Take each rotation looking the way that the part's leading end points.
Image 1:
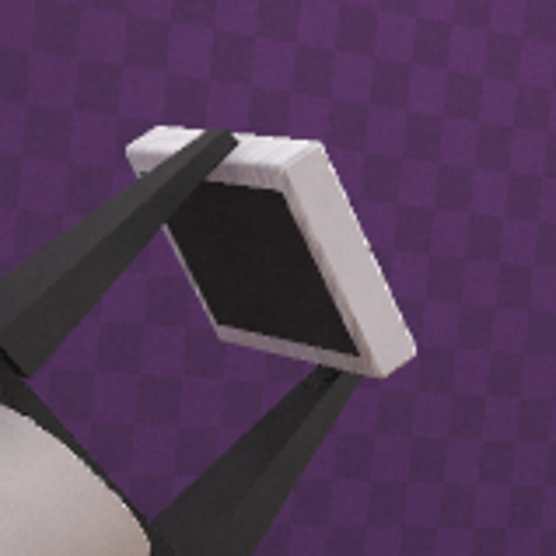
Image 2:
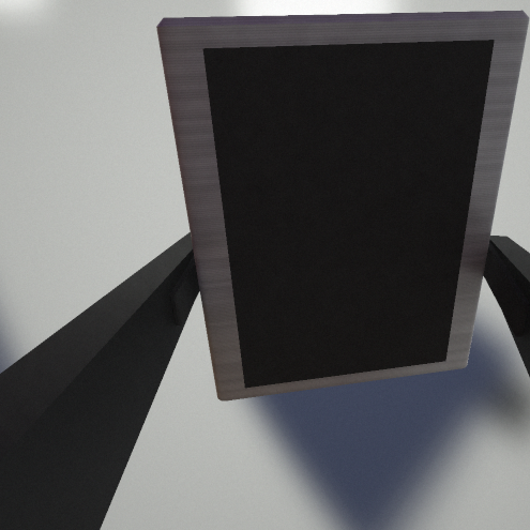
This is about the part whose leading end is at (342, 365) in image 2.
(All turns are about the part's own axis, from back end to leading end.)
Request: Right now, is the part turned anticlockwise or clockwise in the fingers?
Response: anticlockwise
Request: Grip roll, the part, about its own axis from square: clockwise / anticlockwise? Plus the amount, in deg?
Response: 12° anticlockwise
